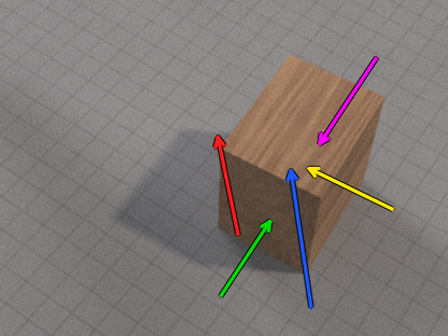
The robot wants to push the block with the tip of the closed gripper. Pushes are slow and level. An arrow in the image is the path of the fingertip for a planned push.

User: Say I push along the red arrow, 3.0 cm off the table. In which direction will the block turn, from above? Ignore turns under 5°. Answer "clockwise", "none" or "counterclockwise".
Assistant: clockwise
